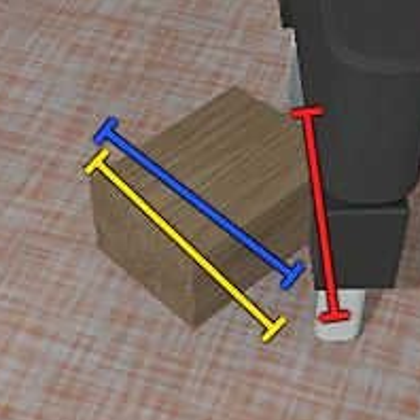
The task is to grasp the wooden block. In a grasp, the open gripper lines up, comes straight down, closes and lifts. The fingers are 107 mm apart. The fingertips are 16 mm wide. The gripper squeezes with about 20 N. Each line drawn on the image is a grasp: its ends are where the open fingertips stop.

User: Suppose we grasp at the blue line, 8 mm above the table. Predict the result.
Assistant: It's held firmly, and lifts cleanly.
